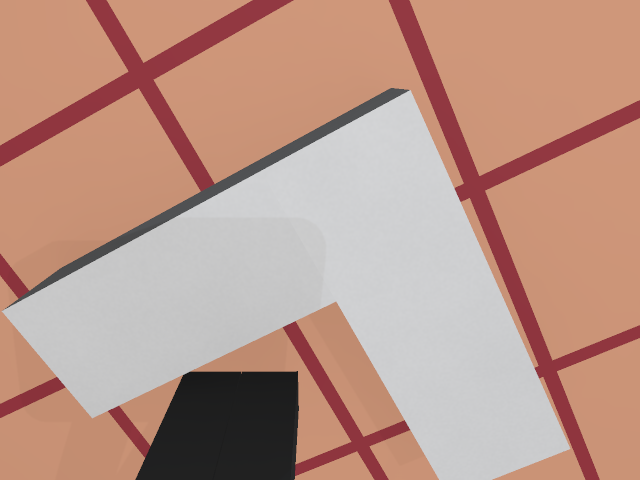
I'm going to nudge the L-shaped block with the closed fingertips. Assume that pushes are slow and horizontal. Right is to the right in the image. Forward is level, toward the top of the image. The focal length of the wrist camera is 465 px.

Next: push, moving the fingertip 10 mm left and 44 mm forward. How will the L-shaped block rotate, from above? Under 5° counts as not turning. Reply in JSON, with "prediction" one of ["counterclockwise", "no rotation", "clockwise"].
{"prediction": "clockwise"}

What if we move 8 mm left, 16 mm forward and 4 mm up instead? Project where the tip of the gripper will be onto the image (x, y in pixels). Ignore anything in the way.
[195, 336]
